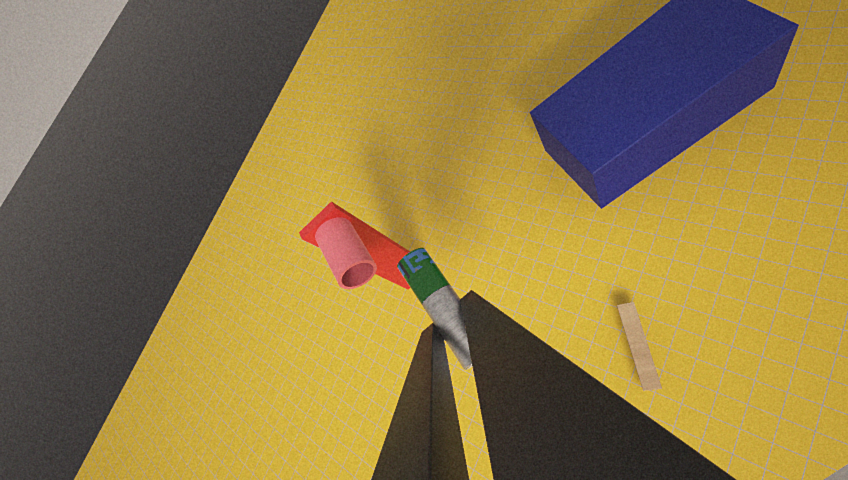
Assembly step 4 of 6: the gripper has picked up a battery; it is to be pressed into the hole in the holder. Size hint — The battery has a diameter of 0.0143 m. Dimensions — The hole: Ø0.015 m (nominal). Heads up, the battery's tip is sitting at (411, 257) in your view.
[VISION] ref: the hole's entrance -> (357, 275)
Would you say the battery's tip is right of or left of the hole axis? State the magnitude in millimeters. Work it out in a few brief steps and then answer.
Tip at (411, 257), hole at (357, 275)
Gap along the axis ≈ 7.8 mm
Pushed straight in, it lands at (402, 245)
Its miss has a component of 53.7 px right
Scale that way ≈ 2.32 px/mm
Offset = 53.7 / 2.32 = 23.1 mm
Answer: right, 23.1 mm
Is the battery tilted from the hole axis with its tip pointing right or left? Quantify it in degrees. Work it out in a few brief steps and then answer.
Tip at (411, 257)
30 mm back along its center line: (450, 316)
If it were straight, that would be at (448, 312)
The difference has a component of 1.0 px right
At about 2.56 px/mm, that's 1.0 / 2.56 = 0.4 mm
Its rear end leans asin(0.4 / 30) = 1° that way, so its tip points left
Answer: left, 1°
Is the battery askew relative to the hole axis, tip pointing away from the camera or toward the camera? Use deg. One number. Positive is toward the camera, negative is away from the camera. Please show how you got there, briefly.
If it were straight, the battery would be seen about 58° from end-on
It's seen about 70° from end-on
Its rear end leans 70 - 58 = 12° away from the camera, so its tip points toward the camera
Answer: 12
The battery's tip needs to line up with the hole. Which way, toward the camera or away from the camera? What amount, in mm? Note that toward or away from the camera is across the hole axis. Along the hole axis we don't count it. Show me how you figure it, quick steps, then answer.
Tip at (411, 257), hole at (357, 275)
Gap along the axis ≈ 7.8 mm
Pushed straight in, it lands at (402, 245)
Its miss has a component of 1.9 px toward the camera
Scale that way ≈ 1.31 px/mm
Offset = 1.9 / 1.31 = 1.5 mm
Answer: away, 1.5 mm
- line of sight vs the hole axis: 56°
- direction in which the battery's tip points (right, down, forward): [-0.53, -0.76, 0.37]
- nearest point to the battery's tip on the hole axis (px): (365, 288)
